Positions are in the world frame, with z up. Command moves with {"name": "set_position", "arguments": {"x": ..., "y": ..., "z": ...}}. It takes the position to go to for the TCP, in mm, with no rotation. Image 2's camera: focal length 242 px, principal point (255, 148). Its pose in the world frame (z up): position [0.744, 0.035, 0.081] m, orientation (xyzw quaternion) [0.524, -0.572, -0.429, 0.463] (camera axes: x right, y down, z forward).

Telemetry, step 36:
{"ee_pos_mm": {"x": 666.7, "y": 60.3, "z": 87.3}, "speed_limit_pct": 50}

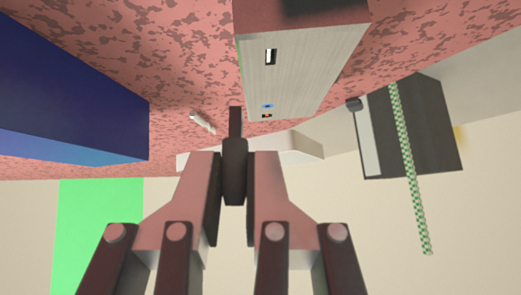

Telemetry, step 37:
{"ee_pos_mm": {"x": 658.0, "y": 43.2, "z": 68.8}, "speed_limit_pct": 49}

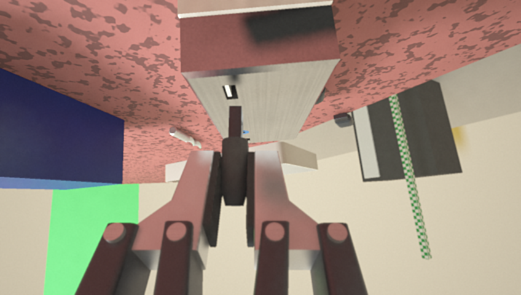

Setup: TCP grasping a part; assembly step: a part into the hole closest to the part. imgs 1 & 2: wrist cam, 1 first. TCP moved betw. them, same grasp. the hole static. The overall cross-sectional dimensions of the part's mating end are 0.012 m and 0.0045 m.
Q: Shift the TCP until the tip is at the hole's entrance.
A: {"name": "set_position", "arguments": {"x": 660.0, "y": 44.7, "z": 61.8}}

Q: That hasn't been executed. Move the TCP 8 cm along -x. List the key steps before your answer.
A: Now at {"x": 658.0, "y": 43.2, "z": 68.8}
Move by {"x": -80.0, "y": 0.0, "z": 0.0}
x: 658.0 - 80.0 = 578.0
y: 43.2 + 0.0 = 43.2
z: 68.8 + 0.0 = 68.8
Answer: {"name": "set_position", "arguments": {"x": 578.0, "y": 43.2, "z": 68.8}}

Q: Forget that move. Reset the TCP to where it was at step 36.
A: {"name": "set_position", "arguments": {"x": 666.7, "y": 60.3, "z": 87.3}}
